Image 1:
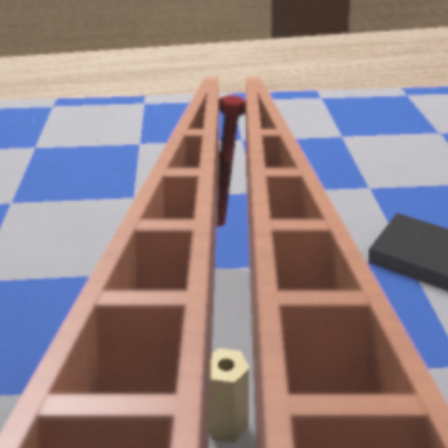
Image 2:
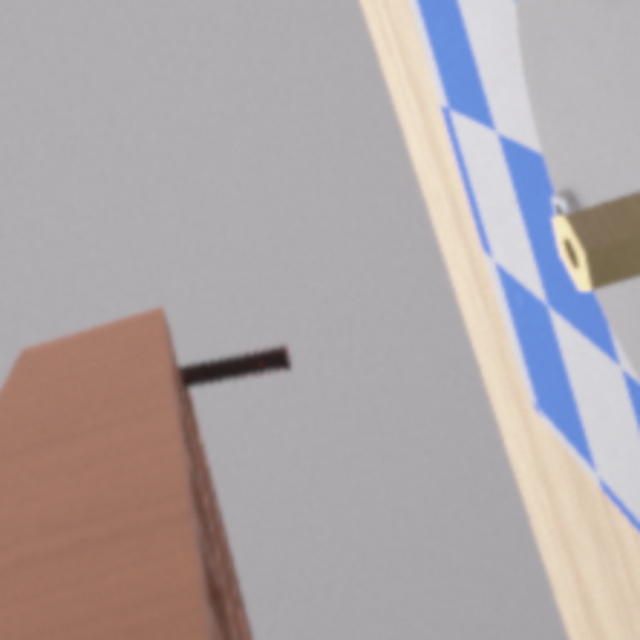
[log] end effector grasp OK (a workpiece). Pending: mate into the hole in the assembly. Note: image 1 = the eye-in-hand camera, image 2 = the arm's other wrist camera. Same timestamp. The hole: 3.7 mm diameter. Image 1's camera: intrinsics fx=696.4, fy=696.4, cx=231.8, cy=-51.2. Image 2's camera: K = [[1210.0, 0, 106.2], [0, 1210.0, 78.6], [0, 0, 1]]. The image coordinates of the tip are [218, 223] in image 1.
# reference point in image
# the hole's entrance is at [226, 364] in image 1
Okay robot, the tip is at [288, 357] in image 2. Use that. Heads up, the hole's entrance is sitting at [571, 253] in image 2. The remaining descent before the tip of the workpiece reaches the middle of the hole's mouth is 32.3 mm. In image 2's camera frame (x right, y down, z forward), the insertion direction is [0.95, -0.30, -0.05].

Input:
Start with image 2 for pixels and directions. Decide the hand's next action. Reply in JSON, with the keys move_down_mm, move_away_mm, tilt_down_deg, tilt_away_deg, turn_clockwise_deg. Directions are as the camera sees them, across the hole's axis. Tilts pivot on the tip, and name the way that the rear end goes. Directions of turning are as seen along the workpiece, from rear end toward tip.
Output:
{"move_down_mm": -1.9, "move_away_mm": 0.5, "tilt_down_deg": 6, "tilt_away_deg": 3, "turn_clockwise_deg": 0}
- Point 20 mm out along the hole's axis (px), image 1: [226, 276]
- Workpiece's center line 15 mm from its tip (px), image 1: [227, 151]
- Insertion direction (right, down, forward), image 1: [0.00, 0.98, 0.18]
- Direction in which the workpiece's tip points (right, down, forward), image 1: [-0.12, 0.98, 0.18]
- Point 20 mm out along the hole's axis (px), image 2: [392, 307]
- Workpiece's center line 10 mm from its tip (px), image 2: [198, 374]
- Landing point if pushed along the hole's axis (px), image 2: [578, 269]
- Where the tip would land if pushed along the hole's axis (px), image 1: [218, 369]
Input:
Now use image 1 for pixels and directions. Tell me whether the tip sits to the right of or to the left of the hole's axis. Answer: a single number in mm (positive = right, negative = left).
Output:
-2
